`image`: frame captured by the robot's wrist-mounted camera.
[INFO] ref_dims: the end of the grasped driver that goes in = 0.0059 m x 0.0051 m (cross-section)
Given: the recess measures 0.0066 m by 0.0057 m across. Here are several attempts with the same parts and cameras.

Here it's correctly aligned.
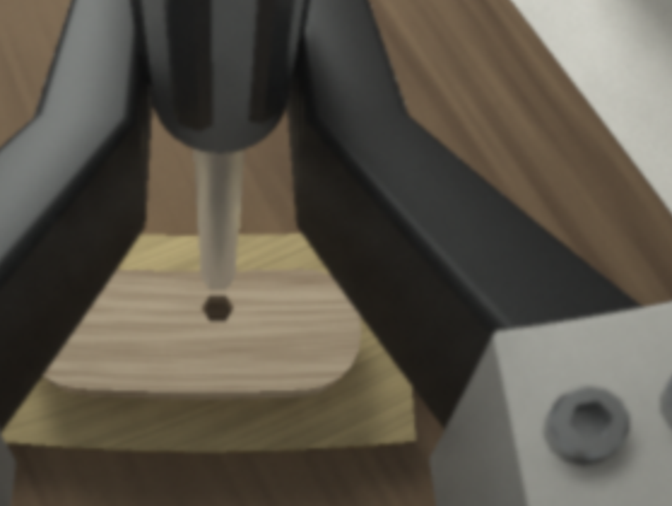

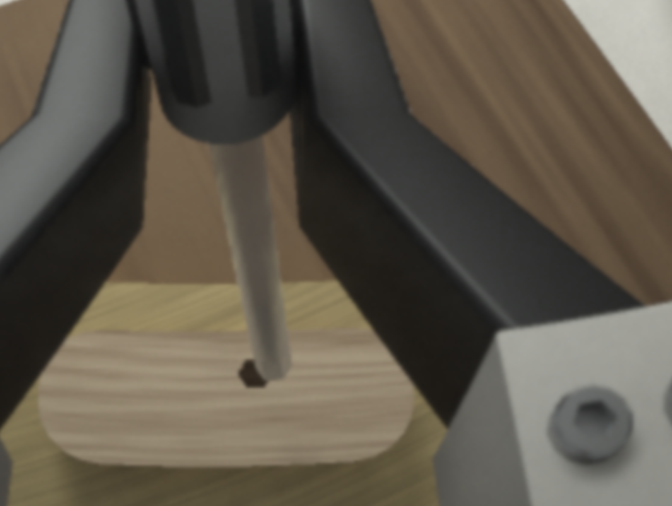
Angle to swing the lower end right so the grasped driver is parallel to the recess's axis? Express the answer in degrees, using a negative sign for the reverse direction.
-6
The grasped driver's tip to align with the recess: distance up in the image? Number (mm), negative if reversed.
0
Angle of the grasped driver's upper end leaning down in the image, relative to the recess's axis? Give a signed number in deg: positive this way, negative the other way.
-16
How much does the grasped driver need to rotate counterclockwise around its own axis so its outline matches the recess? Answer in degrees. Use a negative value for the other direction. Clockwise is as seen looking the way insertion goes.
0
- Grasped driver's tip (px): [274, 367]

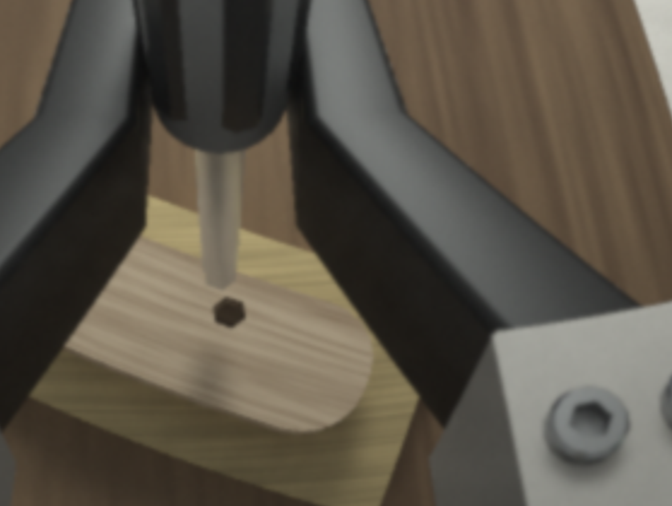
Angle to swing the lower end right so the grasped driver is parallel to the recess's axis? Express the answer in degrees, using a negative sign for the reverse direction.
0
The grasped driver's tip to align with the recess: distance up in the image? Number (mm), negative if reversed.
-5
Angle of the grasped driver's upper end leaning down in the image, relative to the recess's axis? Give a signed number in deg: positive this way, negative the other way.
-1
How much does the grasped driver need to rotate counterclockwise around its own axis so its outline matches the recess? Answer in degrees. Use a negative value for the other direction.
-1
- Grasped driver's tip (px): [219, 275]

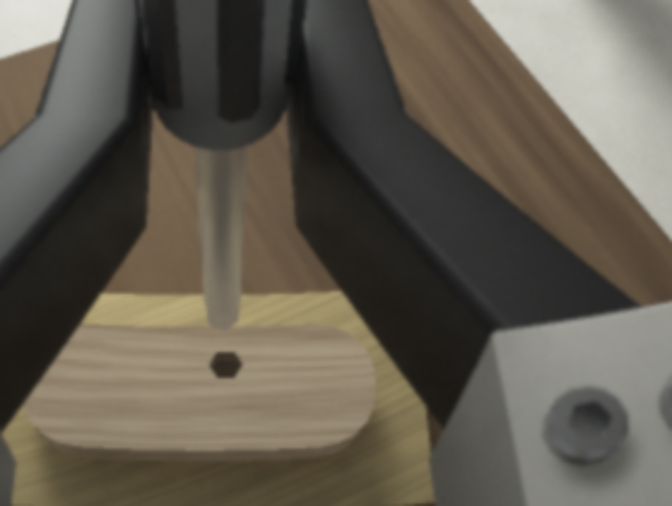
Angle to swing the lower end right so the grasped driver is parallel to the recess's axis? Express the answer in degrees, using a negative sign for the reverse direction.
0
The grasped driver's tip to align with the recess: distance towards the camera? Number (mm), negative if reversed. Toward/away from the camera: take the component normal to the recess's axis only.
2
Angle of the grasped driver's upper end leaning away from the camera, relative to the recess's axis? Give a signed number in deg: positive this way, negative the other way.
-2
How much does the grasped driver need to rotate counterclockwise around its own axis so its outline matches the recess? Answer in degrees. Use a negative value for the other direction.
23
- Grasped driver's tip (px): [222, 316]

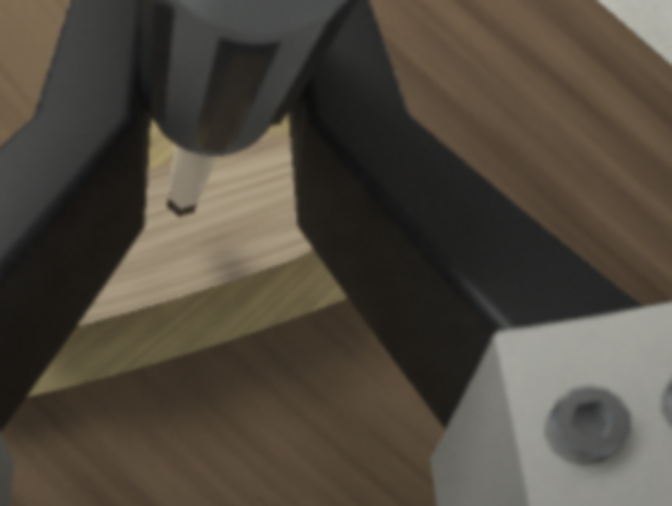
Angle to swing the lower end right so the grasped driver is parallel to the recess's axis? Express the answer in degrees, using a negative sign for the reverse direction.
0
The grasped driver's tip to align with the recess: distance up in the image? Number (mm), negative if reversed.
0
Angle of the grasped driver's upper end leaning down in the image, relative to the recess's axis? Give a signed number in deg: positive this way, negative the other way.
0
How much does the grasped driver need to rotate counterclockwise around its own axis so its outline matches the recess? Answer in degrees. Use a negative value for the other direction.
0
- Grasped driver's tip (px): [184, 193]

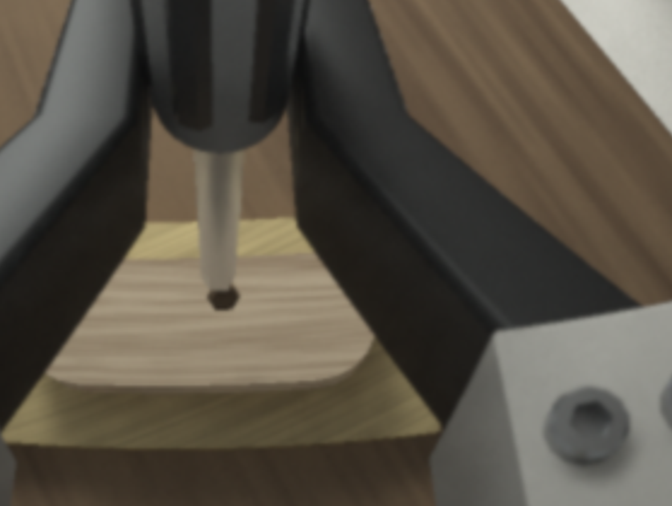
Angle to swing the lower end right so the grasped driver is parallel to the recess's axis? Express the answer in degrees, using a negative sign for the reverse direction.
4
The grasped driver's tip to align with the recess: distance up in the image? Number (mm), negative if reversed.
0
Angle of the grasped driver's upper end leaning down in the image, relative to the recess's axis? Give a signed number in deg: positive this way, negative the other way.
0
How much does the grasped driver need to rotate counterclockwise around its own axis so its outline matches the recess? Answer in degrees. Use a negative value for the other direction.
1
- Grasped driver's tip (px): [218, 277]

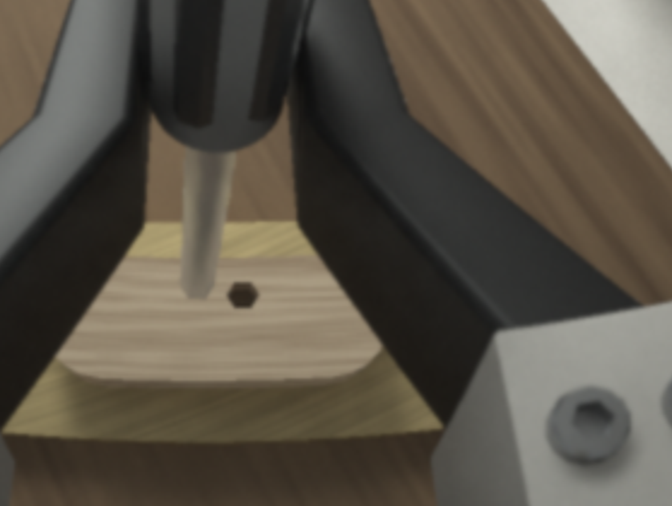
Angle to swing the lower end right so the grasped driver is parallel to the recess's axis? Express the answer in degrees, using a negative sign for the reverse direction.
2
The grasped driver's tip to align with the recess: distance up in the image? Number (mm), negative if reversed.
4
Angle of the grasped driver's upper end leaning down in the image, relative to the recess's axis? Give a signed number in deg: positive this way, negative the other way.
-1
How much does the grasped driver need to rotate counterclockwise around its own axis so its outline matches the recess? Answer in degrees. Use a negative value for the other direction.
0
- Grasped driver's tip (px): [196, 286]

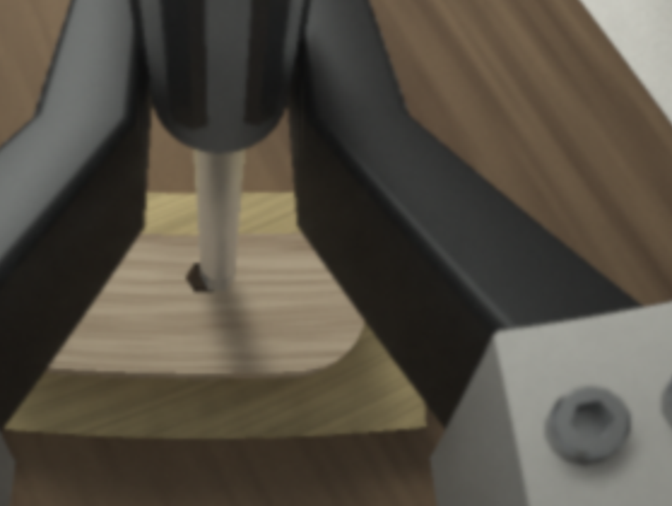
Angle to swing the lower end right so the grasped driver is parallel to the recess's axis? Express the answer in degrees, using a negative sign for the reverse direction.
0
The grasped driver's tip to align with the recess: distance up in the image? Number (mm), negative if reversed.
0
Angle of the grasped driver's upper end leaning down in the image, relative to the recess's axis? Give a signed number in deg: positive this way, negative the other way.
-3
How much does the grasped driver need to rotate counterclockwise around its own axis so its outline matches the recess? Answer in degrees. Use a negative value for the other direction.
4
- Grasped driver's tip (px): [217, 277]
